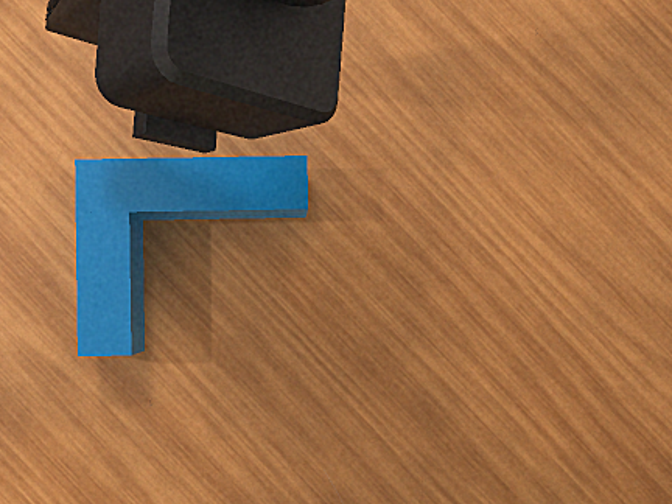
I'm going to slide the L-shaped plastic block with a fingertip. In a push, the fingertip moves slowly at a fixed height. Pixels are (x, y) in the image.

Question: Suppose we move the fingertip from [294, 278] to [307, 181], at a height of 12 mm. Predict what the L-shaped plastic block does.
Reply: It slides, and turns counterclockwise by about 15° (seen from above).
